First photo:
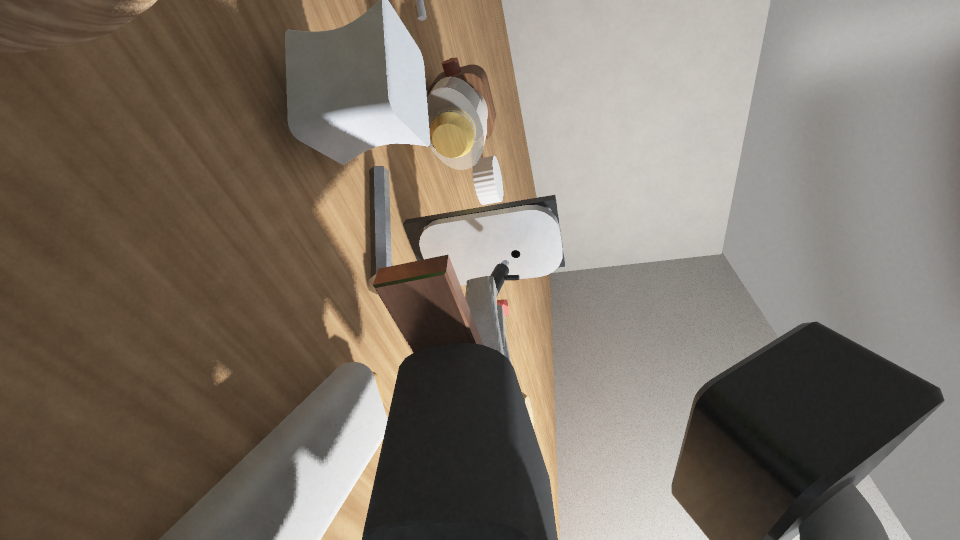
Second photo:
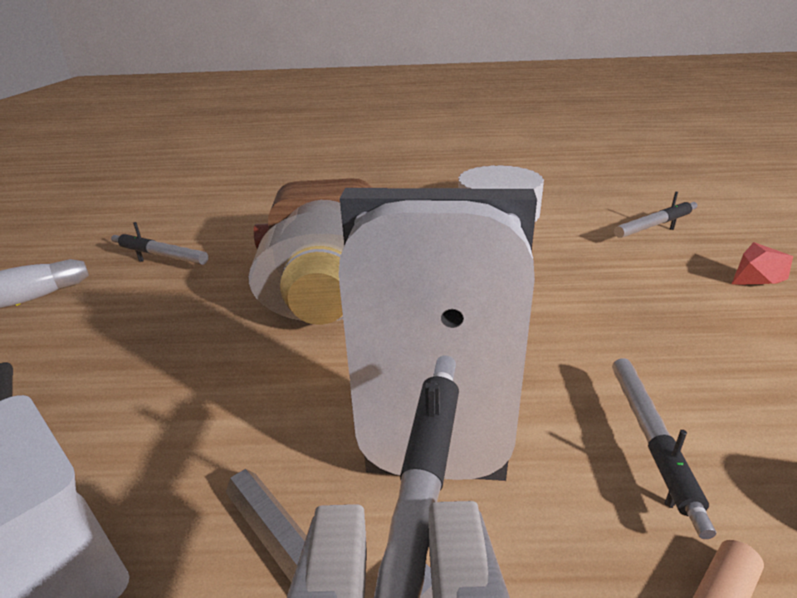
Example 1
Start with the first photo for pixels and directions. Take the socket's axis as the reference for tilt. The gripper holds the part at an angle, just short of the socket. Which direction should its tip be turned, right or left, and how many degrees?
Left, 9 degrees

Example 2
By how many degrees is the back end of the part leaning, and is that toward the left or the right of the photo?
9°, toward the left.

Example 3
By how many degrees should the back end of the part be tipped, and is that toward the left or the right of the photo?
9°, toward the right.

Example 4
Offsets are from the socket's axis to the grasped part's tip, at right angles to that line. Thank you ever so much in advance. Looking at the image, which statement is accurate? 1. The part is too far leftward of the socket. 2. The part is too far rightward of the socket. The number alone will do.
1

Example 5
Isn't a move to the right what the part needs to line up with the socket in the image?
Yes

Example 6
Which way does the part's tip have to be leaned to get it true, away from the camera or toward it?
Toward

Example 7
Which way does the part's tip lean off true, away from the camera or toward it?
Away
